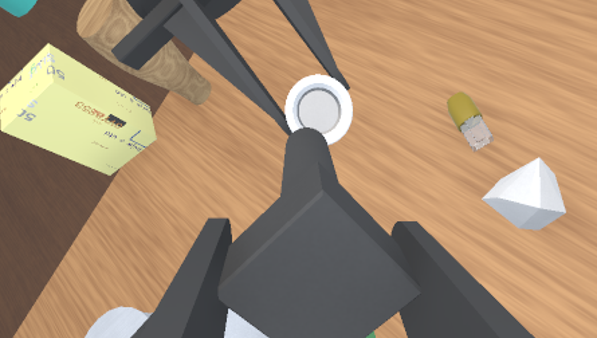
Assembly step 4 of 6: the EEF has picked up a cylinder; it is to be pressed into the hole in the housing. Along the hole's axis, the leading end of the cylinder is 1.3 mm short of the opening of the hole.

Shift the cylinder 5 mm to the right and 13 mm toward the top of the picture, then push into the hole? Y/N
No. Swing the cylinder's tail end 2° to the left and 8° toward the top of the picture, pivoting on its leading end. Then make that move, and guide it straight in.
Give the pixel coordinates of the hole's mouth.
(319, 111)
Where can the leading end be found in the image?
(306, 149)
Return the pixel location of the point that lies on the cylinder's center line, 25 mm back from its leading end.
(308, 168)
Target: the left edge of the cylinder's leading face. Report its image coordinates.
(285, 149)
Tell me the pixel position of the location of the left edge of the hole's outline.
(296, 111)
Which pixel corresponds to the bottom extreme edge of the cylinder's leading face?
(307, 170)
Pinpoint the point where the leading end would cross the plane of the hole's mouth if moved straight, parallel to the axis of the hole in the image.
(307, 149)
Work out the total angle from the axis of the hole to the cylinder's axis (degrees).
9
